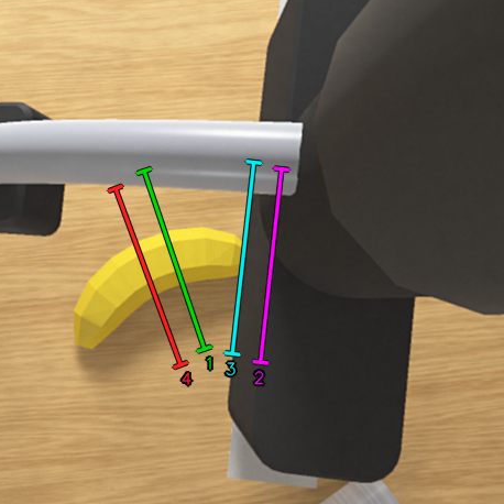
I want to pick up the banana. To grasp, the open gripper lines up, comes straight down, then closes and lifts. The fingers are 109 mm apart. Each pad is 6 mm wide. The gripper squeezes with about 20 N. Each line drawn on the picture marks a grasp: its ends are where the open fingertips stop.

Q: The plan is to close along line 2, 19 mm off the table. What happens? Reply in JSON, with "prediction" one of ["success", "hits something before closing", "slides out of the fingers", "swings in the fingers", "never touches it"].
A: {"prediction": "never touches it"}
